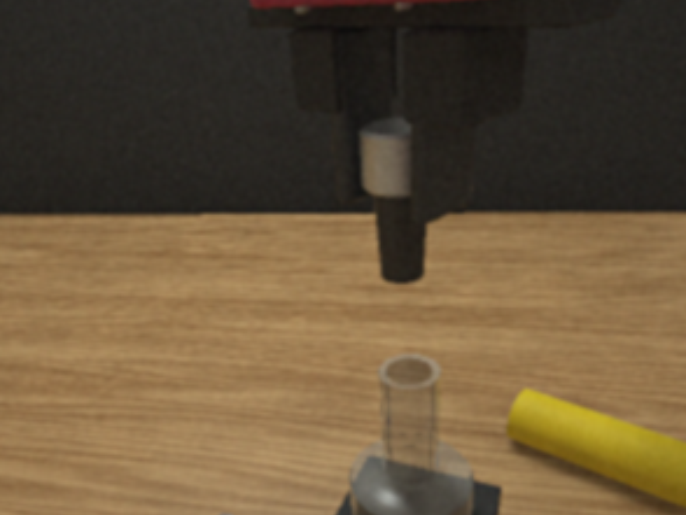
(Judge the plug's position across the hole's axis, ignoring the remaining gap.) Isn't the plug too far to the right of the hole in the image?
No
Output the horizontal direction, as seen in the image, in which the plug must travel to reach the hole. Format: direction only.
right
